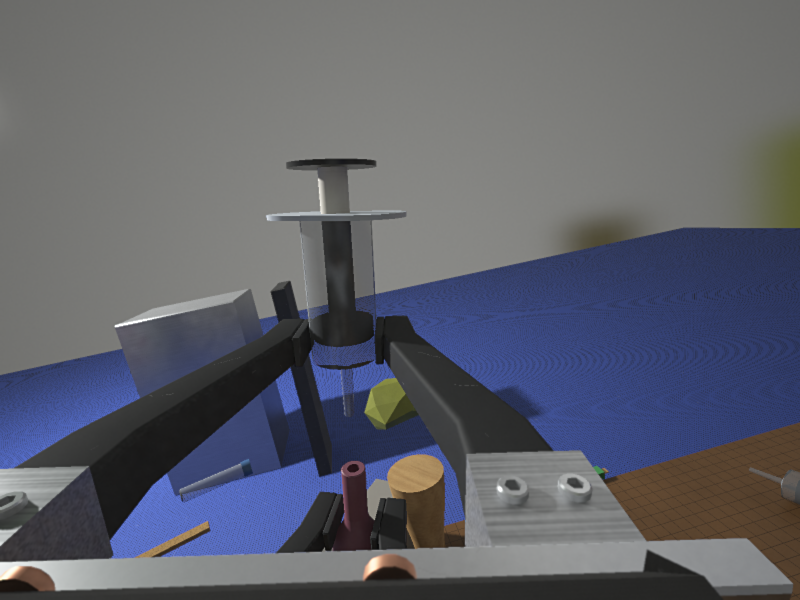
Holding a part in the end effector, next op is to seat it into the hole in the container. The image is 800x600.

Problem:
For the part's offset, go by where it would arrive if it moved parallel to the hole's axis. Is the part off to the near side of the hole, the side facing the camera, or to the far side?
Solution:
near

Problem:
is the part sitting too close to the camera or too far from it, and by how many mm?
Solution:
too close to the camera, 2.9 mm

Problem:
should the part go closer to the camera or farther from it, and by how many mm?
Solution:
farther from the camera, 2.9 mm
